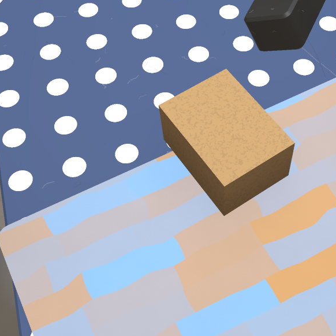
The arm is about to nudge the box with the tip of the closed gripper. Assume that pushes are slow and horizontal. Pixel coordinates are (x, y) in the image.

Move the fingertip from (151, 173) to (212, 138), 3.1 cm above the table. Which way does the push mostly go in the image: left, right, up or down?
right

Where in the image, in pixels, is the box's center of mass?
(225, 141)

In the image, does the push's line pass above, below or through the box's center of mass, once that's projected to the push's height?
Through it

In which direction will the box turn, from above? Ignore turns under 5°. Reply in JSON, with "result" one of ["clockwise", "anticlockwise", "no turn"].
{"result": "no turn"}
